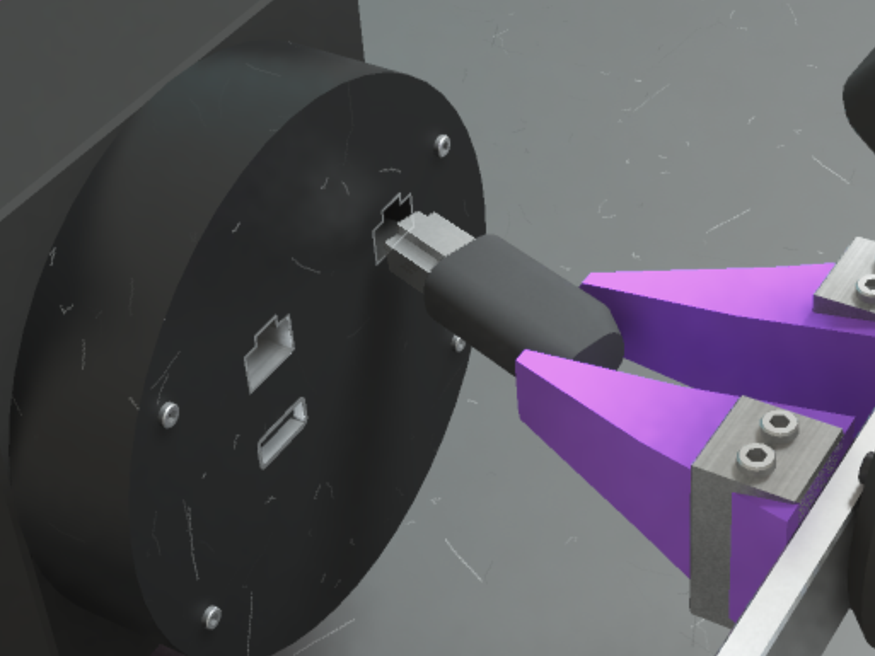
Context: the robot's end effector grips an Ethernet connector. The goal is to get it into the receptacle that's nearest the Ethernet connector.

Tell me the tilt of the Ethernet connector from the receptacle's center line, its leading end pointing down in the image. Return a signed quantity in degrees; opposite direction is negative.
-12
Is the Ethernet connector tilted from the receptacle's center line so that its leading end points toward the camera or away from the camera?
Away
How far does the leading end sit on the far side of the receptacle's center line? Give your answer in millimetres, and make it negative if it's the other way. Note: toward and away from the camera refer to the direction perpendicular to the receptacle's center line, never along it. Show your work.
Leading end at [411, 240], receptacle at [393, 228]
Gap along the axis ≈ 4.7 mm
Pushed straight in, it lands at [389, 233]
Its miss has a component of 2.4 px toward the camera
Scale that way ≈ 2.63 px/mm
Offset = 2.4 / 2.63 = 0.9 mm
=> -0.9
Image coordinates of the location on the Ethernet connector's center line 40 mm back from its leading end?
[557, 339]
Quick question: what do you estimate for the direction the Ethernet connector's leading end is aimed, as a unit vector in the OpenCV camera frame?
[-0.63, -0.43, 0.65]
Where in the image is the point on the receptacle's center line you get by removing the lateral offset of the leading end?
[415, 235]
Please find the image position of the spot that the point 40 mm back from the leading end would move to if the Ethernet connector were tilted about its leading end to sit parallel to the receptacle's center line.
[607, 304]
